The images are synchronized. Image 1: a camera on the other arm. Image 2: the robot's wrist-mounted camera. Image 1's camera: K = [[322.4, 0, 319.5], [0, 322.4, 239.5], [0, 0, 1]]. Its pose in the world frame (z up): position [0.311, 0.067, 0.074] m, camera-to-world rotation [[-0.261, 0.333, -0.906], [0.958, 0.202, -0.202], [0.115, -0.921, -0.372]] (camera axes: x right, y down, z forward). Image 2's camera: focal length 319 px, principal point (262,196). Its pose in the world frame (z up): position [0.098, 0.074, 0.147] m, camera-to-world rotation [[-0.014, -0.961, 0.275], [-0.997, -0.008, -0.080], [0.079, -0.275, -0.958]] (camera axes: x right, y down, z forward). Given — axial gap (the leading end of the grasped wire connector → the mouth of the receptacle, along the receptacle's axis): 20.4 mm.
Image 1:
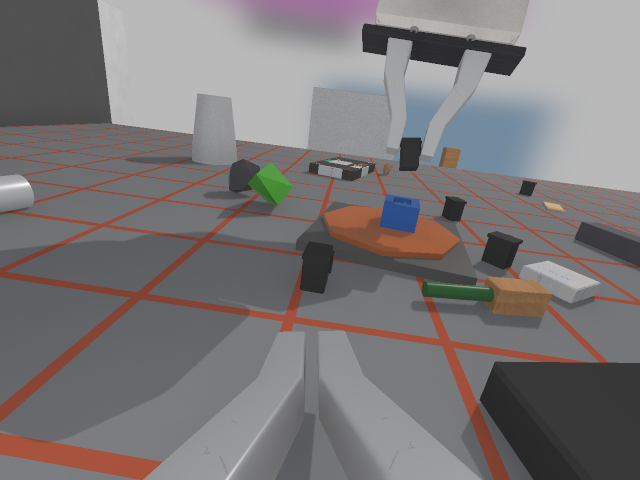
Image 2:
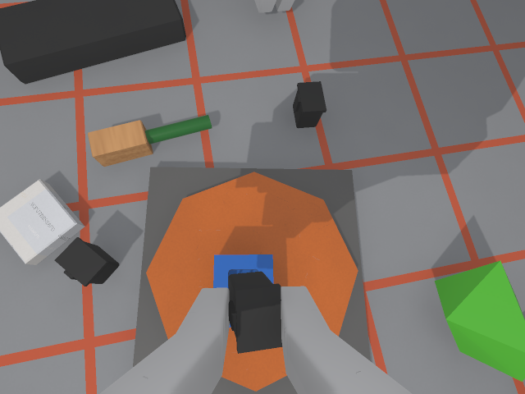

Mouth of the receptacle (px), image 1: (402,200)
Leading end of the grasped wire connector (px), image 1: (408,169)
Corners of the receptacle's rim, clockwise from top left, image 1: (394,196), (411,199), (411,205), (393,201)
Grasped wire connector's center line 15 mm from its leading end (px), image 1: (409,145)
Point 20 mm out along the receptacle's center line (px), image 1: (409,170)
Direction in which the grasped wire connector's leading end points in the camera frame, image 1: [-0.05, 1.00, 0.05]
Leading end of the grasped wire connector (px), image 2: (246,295)
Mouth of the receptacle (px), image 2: (243,289)
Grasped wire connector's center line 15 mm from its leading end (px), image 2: (257,315)
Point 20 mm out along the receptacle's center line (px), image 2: (245,290)
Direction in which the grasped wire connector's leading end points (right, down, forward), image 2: [-0.23, -0.03, 0.97]
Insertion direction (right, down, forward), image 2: [-0.08, 0.27, 0.96]
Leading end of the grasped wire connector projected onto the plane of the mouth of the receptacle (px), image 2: (245,294)
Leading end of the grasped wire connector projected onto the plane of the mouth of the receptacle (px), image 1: (401,200)

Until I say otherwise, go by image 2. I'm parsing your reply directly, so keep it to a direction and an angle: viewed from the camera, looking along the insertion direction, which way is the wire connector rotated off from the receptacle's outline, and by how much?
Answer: counterclockwise 4°

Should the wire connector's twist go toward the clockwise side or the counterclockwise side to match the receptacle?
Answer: clockwise

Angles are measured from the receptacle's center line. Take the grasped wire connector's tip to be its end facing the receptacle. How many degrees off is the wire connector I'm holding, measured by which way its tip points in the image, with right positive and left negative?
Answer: -9°

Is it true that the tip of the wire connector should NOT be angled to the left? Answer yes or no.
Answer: yes

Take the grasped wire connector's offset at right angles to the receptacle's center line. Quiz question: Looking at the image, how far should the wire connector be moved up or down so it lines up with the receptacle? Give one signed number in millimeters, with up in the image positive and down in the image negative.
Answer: +2 mm

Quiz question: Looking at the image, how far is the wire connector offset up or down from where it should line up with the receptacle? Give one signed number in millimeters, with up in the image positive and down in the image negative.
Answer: -2 mm

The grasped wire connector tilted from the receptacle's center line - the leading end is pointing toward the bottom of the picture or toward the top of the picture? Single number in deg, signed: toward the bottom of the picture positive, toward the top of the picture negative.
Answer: -17

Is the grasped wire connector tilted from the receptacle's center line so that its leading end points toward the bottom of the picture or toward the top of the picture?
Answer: Up

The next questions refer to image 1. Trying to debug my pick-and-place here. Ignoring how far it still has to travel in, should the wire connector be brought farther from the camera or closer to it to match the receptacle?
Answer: Closer

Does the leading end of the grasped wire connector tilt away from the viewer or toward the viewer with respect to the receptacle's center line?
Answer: Toward
